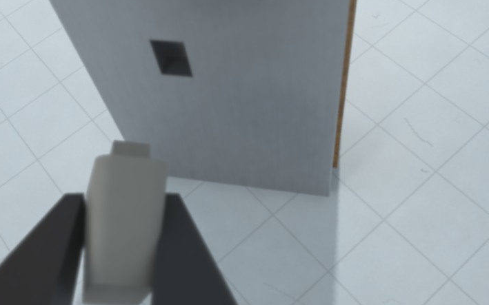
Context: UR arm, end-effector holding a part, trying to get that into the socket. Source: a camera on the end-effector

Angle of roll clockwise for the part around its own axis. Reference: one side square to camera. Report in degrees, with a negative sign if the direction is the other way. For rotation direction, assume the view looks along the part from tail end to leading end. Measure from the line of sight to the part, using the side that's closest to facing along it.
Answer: 7
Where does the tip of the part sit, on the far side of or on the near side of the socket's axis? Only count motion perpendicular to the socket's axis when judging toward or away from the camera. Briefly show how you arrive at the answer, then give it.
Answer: Leading end at (127, 154), socket at (171, 59)
Gap along the axis ≈ 28.0 mm
Pushed straight in, it lands at (156, 58)
Its miss has a component of 3.7 px to the far side
Scale that way ≈ 2.18 px/mm
Offset = 3.7 / 2.18 = 1.7 mm
Answer: Far side
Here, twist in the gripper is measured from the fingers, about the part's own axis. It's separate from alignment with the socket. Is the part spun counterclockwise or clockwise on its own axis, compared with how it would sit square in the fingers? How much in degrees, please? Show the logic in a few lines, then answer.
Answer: Across its leading end, its midline runs from (110, 152) to (144, 156)
Square in the fingers, that would run from (110, 154) to (144, 154)
So it's rolled about 16° clockwise
Answer: Clockwise, 16°
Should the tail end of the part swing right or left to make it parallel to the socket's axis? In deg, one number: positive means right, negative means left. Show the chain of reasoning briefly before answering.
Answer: Leading end at (127, 154)
30 mm back along its center line: (116, 287)
If it were straight, that would be at (87, 283)
The difference has a component of 29.0 px right
At about 4.91 px/mm, that's 29.0 / 4.91 = 5.9 mm
Its tail end leans asin(5.9 / 30) = 11° that way, so its leading end points left
Answer: -11
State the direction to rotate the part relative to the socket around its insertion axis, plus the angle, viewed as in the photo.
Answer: counterclockwise, 24°
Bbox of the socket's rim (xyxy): [148, 39, 193, 77]
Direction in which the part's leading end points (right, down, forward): [0.00, -0.86, 0.50]
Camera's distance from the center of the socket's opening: 14.4 cm
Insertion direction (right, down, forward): [0.20, -0.84, 0.51]
